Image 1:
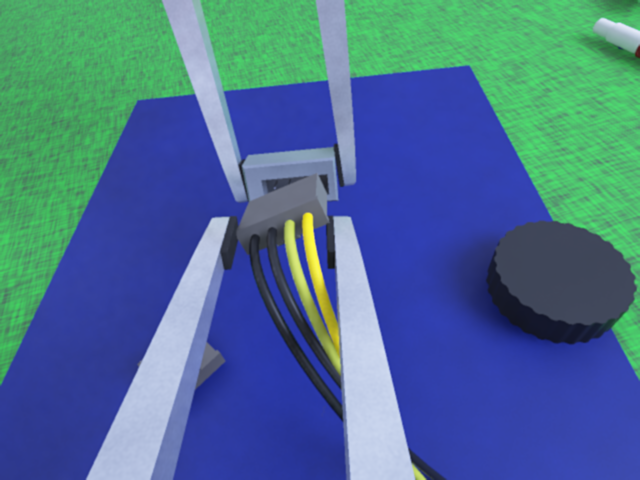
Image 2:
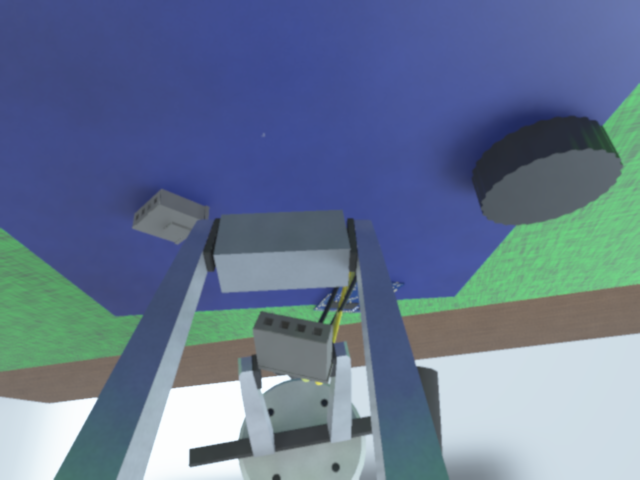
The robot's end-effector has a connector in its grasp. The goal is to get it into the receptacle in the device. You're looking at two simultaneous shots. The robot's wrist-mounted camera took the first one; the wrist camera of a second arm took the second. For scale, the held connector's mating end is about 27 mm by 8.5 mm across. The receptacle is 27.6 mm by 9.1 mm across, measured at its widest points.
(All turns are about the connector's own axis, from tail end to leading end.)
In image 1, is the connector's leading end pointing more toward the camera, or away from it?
Away

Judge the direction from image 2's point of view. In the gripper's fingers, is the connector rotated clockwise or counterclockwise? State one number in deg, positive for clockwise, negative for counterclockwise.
24
